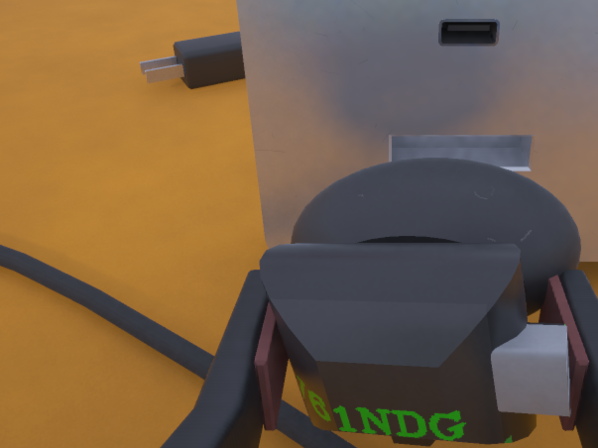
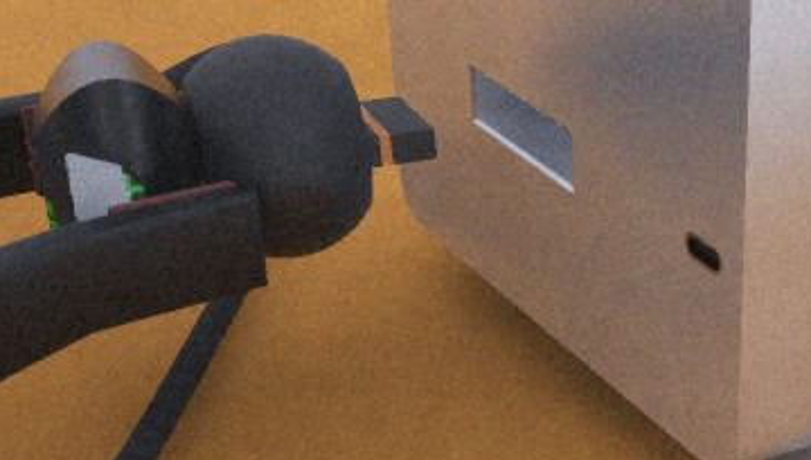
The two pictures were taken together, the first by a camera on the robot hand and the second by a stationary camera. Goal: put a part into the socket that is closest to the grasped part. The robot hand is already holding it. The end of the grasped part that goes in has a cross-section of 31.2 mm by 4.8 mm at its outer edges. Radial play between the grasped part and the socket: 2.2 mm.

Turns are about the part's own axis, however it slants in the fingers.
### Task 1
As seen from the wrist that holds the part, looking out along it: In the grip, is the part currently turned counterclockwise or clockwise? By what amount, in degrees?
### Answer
10.4° counterclockwise
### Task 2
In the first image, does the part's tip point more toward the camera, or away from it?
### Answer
Away
